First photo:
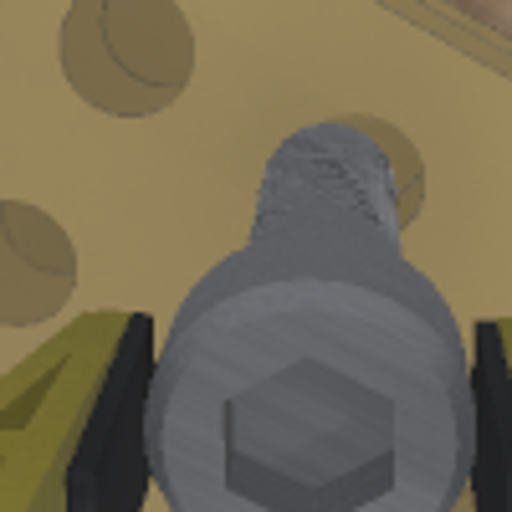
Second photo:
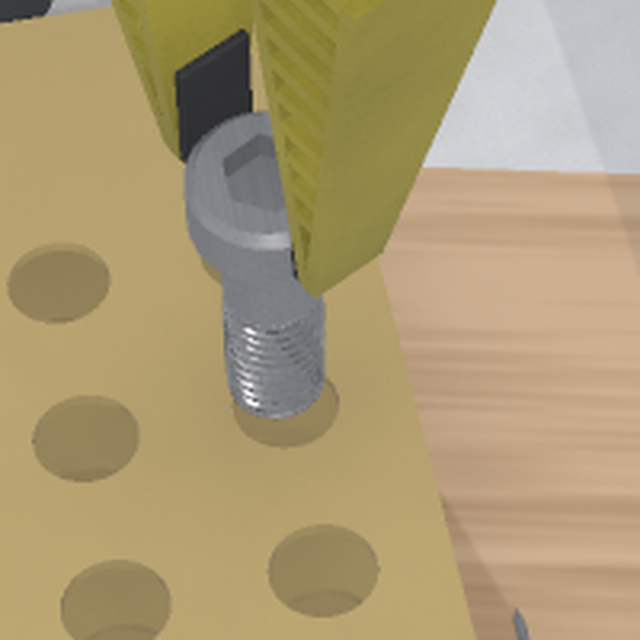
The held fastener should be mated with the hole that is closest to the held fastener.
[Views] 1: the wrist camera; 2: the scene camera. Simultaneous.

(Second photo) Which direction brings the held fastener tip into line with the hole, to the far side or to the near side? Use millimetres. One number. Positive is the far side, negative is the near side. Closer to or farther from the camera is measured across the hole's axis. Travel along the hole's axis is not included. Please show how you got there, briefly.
The second photo: leading end at (276, 378), hole at (285, 404)
The first photo: leading end at (329, 184), hole at (356, 181)
Let g be the gap along the axis, d the offset away from the second photo's camera, and s the offset to the right in the second photo
s ≈ -1.6 mm
In the second photo it looks 5.2 mm out along the axis: 0.6 g + 0.8 d = 5.2
In the first photo it looks -3.7 mm across the axis (right is positive): -0.93 d + 0.37 s = -3.7
Solving: g = 4.2 mm, d = 3.3 mm
Final answer: -3.3
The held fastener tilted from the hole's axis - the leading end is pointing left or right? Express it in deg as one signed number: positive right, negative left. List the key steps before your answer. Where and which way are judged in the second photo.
Leading end at (276, 378)
50 mm back along its center line: (270, 236)
If it were straight, that would be at (266, 216)
The difference has a component of 3.2 px right
At about 5.34 px/mm, that's 3.2 / 5.34 = 0.6 mm
Its back end leans asin(0.6 / 50) = 1° that way, so its leading end points left
Final answer: -1
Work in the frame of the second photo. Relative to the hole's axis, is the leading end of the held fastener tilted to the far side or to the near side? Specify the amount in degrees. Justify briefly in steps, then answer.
If it were straight, the held fastener would be seen about 37° from end-on
It's seen about 32° from end-on
Its back end leans 37 - 32 = 5° to the near side, so its leading end points to the far side
Final answer: far side, 5°
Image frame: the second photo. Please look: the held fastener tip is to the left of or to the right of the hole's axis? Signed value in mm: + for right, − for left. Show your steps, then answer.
Leading end at (276, 378), hole at (285, 404)
Gap along the axis ≈ 4.2 mm
Pushed straight in, it lands at (276, 391)
Its miss has a component of 8.2 px left
Scale that way ≈ 5.02 px/mm
Offset = 8.2 / 5.02 = 1.6 mm
Final answer: -1.6
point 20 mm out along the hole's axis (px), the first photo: (343, 224)
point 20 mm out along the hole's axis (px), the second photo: (282, 342)
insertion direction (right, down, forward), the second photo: [0.03, 0.66, 0.75]
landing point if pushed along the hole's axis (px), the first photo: (332, 176)
